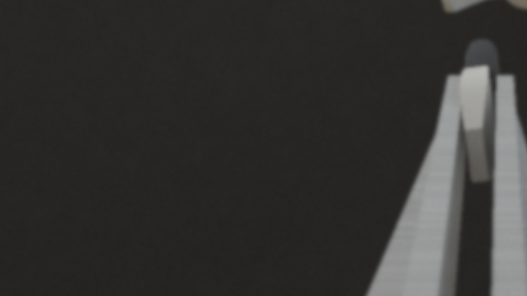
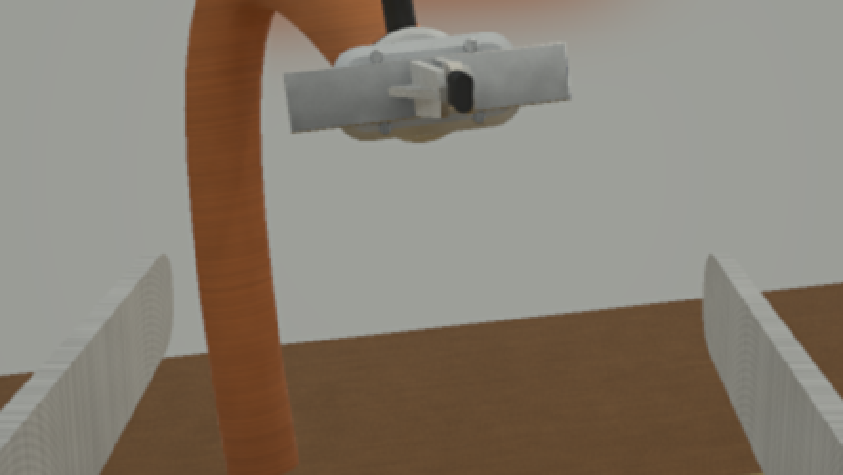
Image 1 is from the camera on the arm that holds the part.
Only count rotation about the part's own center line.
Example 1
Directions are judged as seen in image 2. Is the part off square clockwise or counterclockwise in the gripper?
clockwise
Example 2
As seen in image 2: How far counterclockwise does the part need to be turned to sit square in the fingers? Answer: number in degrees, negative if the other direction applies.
+7
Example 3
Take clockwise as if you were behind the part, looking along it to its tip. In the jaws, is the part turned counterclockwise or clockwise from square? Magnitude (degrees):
7 degrees counterclockwise
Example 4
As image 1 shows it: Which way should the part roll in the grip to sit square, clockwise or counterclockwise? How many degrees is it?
7 degrees clockwise
